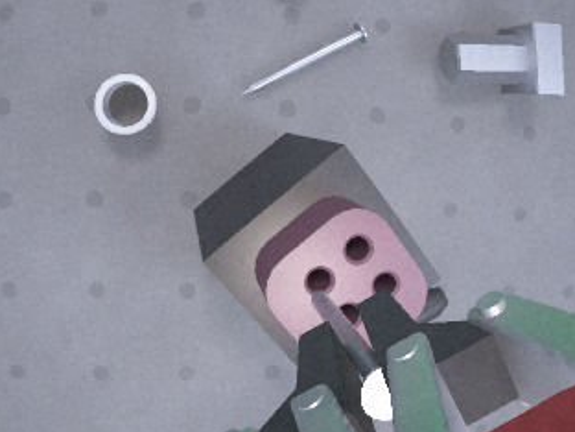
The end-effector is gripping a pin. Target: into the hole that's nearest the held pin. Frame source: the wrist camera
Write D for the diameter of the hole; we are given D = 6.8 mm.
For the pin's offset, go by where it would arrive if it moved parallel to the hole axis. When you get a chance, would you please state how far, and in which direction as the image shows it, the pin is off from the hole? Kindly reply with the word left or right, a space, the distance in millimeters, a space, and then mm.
left 2 mm
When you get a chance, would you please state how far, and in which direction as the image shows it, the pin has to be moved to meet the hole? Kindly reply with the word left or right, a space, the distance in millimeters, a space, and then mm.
right 2 mm
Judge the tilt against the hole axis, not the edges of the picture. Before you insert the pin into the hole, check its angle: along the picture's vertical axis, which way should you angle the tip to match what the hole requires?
Up
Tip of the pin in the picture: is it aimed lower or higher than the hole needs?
lower
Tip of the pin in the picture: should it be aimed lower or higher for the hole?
higher
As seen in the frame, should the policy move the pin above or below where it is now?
Above
